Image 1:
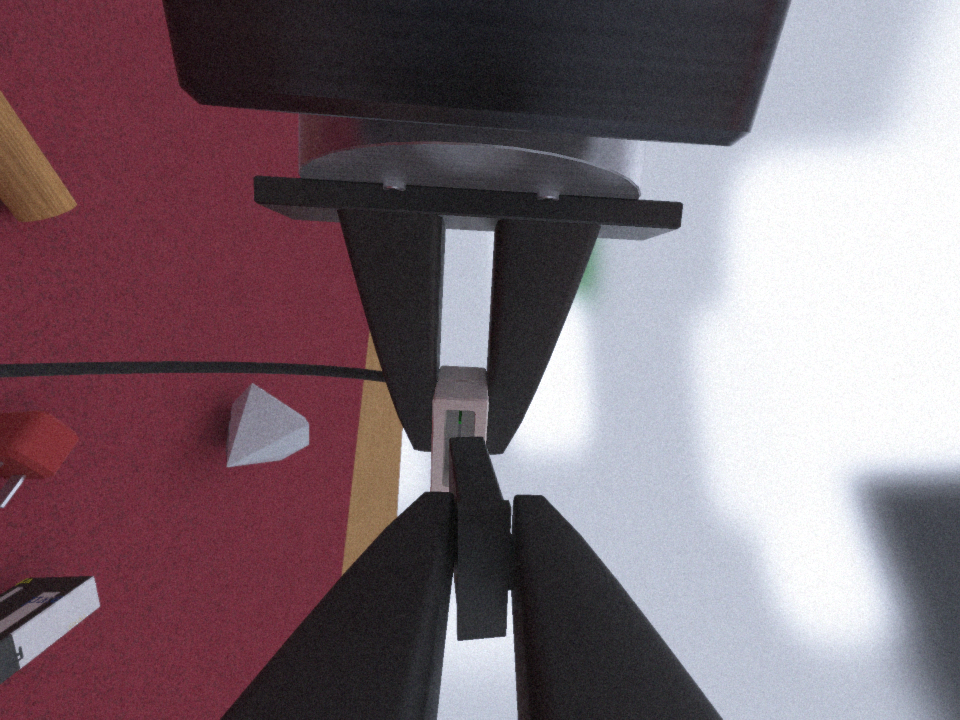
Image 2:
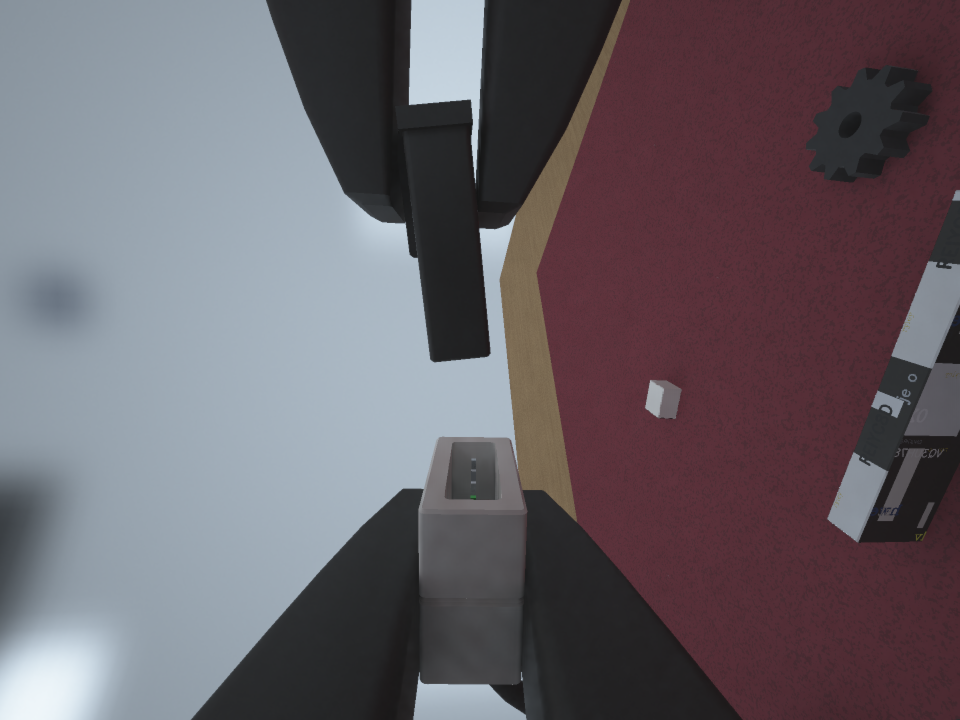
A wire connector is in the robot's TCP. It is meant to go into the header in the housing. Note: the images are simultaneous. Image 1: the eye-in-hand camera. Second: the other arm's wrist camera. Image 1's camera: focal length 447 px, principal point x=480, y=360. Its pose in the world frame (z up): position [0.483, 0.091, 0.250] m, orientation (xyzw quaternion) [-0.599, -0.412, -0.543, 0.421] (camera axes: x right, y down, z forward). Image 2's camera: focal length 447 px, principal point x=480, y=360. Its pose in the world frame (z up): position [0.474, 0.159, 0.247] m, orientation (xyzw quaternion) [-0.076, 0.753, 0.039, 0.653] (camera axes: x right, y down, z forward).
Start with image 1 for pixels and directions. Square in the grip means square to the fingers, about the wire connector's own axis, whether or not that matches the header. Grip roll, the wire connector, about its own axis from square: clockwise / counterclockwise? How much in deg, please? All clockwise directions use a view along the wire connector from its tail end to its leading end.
Counterclockwise, 0.3 deg

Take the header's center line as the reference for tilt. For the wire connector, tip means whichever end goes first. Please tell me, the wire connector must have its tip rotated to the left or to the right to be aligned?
To the right.

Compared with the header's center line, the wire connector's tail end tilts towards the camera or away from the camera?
Towards

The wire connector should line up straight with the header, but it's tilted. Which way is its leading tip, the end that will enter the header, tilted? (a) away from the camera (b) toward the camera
a

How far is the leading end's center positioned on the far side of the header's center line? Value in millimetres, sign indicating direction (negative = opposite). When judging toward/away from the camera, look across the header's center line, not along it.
-3

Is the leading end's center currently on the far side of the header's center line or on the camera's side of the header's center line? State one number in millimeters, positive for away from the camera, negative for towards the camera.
-3

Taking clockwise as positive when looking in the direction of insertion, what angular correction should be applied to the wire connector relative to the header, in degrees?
2.1°

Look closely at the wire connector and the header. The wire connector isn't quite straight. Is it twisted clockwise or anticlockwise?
anticlockwise

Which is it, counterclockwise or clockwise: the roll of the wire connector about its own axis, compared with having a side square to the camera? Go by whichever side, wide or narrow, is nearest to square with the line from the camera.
Clockwise
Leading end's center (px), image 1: x=465, y=483
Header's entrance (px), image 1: x=458, y=449
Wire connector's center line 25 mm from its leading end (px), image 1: x=483, y=575
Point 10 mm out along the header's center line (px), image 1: x=456, y=473
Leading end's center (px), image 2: x=460, y=343
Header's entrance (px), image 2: x=473, y=466
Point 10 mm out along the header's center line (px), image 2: x=474, y=398
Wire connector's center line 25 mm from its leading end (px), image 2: x=438, y=136
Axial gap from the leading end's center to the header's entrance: 18 mm
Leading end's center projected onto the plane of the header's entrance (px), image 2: x=459, y=474
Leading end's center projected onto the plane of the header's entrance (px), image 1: x=467, y=439
